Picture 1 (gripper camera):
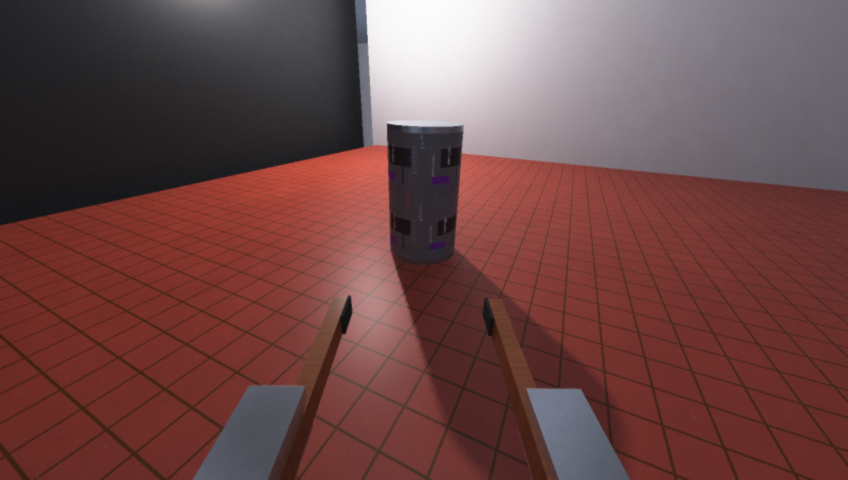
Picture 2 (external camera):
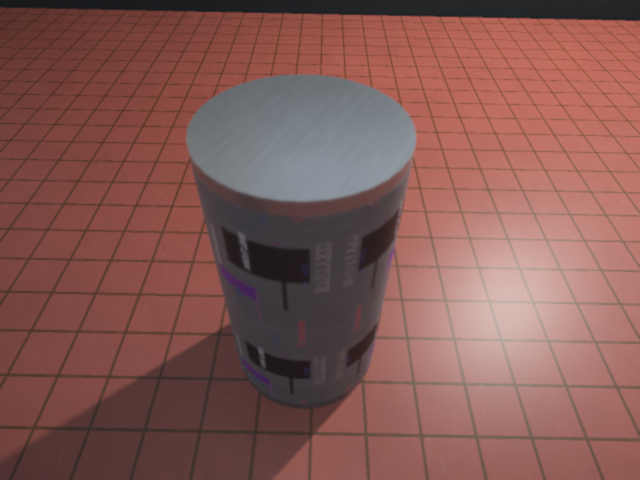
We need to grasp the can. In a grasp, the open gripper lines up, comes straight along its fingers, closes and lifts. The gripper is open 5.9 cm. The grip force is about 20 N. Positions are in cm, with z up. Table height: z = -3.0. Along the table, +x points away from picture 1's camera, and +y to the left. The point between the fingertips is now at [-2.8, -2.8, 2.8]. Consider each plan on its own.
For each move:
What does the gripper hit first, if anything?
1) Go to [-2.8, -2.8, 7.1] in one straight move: Nothing
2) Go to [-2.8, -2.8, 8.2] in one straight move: Nothing
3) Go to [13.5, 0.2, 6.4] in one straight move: The can
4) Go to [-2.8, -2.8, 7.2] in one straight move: Nothing
